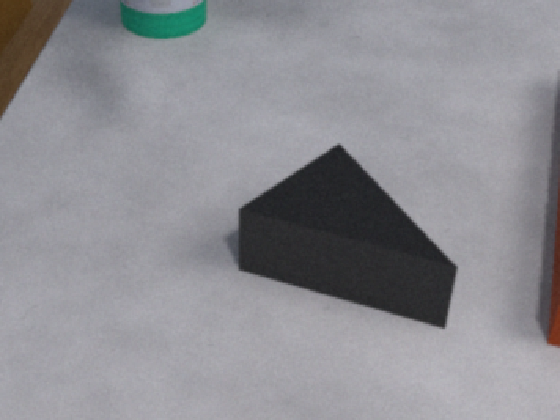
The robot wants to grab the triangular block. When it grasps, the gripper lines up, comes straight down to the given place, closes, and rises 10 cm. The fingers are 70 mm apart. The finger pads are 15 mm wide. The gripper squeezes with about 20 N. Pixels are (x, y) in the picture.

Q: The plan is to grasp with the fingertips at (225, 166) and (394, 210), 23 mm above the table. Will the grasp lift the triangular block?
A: No
